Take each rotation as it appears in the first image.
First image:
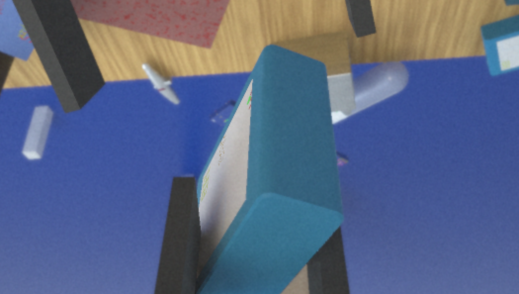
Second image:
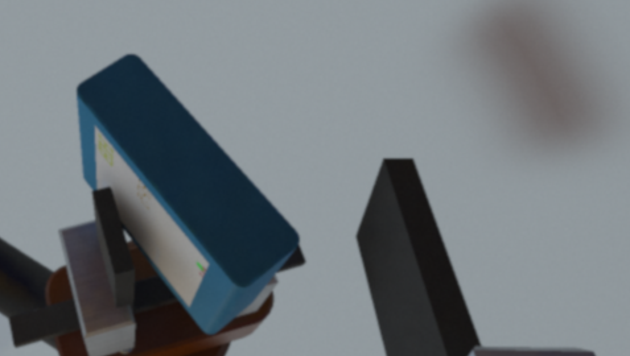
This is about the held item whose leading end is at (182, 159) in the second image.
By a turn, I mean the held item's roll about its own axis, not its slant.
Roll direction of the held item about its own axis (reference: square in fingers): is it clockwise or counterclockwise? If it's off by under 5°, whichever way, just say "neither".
clockwise

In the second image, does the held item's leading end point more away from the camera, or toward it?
toward
